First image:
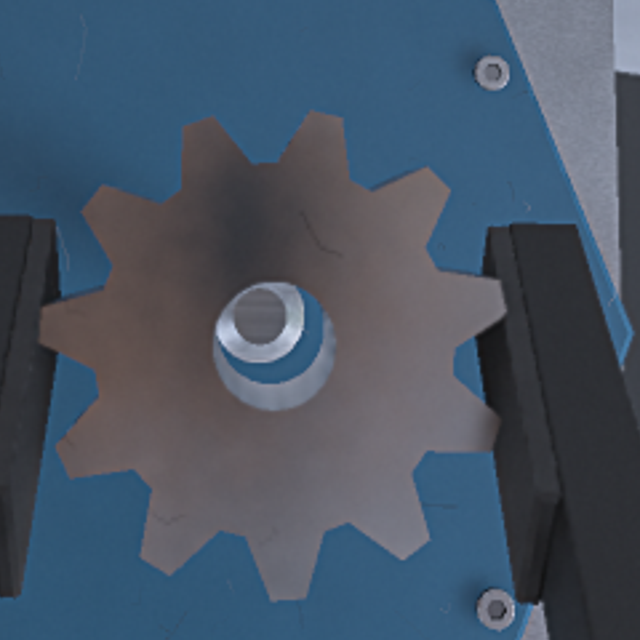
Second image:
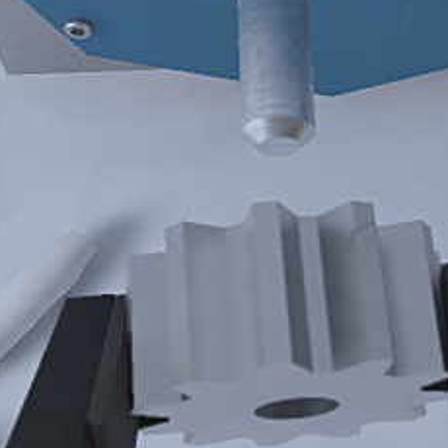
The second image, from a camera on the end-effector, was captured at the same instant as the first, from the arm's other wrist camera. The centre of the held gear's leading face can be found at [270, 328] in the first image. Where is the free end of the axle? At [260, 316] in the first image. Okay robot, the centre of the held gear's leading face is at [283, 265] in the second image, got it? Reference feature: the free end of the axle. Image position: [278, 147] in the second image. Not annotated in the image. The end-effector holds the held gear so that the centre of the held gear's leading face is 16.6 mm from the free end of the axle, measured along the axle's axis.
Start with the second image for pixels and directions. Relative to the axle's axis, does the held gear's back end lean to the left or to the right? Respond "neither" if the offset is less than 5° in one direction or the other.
neither
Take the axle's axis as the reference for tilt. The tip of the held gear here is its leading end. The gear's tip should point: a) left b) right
b
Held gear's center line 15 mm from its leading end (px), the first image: [273, 342]
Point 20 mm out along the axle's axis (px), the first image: [273, 330]
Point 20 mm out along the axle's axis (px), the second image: [284, 292]
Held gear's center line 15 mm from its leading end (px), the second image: [294, 382]
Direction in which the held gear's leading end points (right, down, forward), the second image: [-0.10, -0.91, 0.40]
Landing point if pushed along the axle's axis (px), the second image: [278, 146]
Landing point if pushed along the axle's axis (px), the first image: [260, 316]
